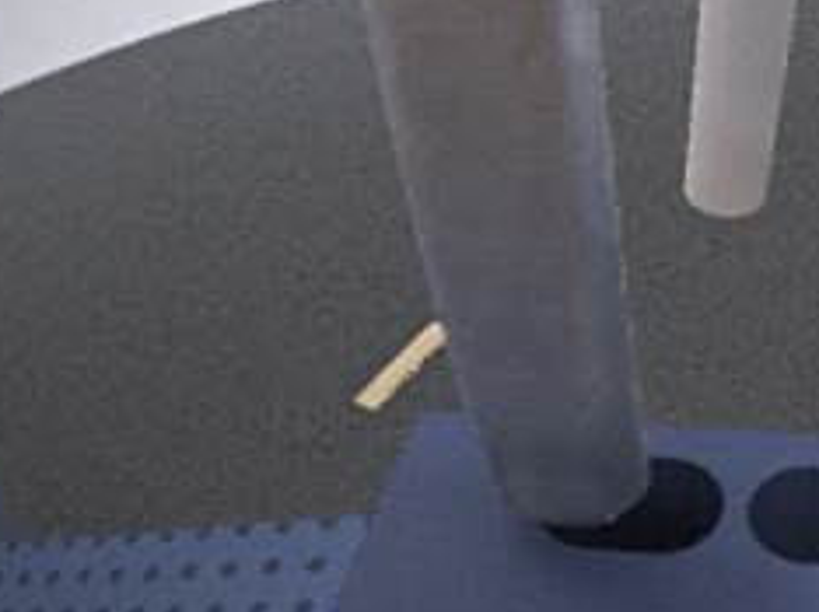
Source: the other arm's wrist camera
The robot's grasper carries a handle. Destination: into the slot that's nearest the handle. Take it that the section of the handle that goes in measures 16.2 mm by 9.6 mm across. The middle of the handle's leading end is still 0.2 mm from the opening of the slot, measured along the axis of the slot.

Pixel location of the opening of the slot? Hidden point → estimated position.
(629, 501)
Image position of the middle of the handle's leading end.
(575, 503)
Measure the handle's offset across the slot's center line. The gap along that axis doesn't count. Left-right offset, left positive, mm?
5.4 mm
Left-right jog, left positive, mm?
-5.4 mm
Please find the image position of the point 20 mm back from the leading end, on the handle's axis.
(541, 354)
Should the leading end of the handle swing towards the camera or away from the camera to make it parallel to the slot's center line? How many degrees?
0 degrees
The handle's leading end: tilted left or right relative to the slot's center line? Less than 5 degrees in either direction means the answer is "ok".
ok
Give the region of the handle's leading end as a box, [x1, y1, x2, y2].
[529, 481, 622, 526]
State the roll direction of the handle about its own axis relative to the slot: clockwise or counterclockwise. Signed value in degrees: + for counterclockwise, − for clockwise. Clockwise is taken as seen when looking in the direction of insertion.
2
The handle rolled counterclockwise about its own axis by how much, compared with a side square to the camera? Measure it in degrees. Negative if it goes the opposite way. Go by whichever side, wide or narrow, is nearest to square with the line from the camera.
-21
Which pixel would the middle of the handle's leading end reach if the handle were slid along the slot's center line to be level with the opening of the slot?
(575, 504)
